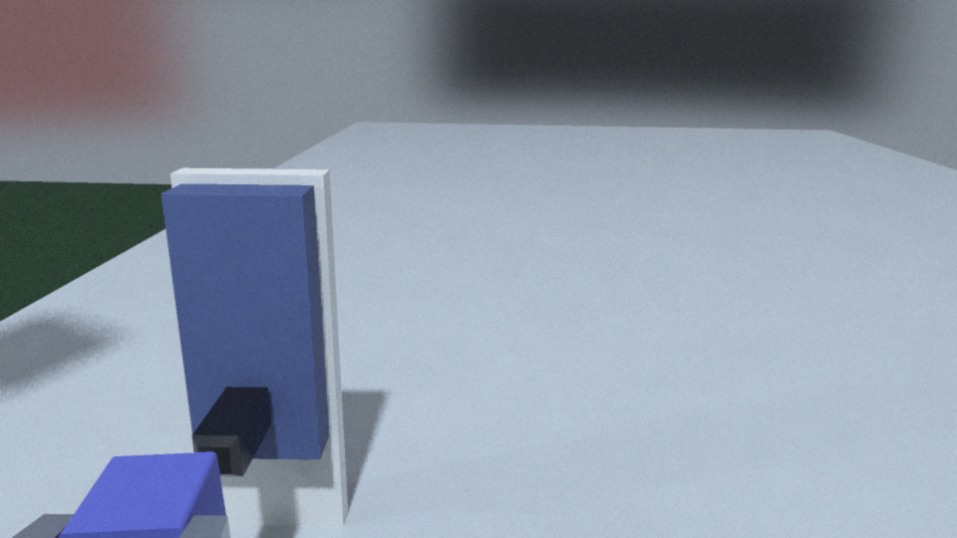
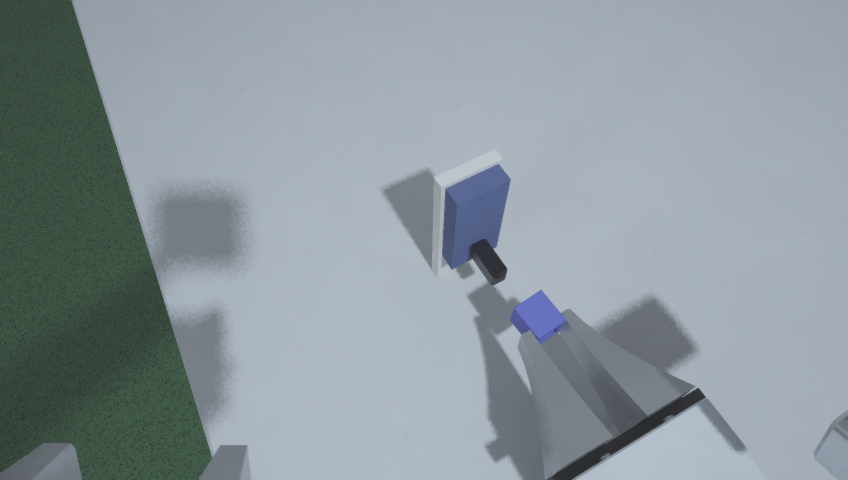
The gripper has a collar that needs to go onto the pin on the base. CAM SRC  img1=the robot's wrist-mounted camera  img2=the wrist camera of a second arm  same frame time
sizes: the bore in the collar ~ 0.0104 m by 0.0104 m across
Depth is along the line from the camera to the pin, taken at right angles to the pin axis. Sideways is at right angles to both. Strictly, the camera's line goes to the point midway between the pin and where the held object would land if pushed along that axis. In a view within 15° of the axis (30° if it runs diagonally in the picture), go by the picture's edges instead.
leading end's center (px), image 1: x=172, y=495
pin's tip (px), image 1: x=214, y=460
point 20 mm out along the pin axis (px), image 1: x=176, y=522
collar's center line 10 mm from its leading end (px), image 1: x=152, y=534
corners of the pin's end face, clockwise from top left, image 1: x=197, y=446, x=228, y=447, x=232, y=474, x=200, y=474
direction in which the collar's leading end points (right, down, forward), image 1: [-0.07, -0.35, 0.93]
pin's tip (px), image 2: x=500, y=279
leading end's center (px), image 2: x=525, y=304
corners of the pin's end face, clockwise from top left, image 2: x=496, y=279, x=506, y=274, x=505, y=279, x=495, y=284
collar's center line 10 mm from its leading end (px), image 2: x=537, y=319
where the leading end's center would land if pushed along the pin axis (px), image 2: x=502, y=273
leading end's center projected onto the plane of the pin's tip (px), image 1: x=213, y=433

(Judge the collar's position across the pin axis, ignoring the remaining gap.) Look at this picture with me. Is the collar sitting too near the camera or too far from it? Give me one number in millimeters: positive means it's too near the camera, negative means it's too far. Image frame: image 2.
+6 mm

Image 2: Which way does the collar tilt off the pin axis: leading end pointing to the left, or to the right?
left

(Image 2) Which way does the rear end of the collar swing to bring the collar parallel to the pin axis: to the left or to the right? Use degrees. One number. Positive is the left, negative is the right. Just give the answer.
3

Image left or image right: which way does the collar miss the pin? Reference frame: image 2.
Image right

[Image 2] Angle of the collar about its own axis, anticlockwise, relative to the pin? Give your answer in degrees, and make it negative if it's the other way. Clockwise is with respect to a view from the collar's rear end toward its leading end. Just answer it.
1

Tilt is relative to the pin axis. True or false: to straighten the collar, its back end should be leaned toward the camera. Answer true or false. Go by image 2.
true

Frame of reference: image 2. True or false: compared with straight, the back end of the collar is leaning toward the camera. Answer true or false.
false

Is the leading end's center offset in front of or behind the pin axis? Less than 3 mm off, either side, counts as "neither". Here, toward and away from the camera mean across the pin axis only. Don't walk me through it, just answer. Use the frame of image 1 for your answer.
in front

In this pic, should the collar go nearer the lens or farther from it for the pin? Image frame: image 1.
Farther
